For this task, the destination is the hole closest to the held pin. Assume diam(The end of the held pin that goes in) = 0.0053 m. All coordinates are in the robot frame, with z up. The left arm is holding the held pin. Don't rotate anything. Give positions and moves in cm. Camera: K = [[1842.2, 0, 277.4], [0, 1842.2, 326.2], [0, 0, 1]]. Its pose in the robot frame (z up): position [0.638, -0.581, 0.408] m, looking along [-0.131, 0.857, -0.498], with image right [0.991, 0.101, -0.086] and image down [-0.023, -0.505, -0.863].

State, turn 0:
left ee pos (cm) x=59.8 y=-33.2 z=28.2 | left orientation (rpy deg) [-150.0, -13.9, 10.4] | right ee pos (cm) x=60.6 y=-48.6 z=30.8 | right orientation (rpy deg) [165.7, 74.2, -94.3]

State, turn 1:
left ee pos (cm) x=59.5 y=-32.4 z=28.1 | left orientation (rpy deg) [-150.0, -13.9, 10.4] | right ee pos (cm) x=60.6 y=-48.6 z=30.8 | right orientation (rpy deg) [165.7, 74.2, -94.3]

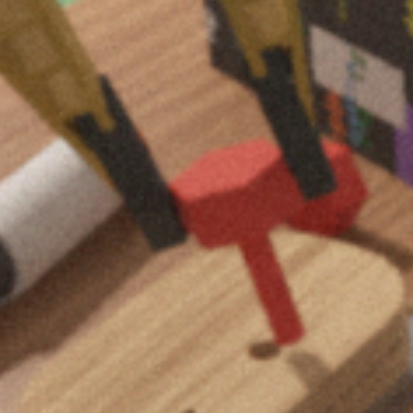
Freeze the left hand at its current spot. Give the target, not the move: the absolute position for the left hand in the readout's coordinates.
x=59.5 y=-32.4 z=28.1
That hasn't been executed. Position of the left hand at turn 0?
x=59.8 y=-33.2 z=28.2
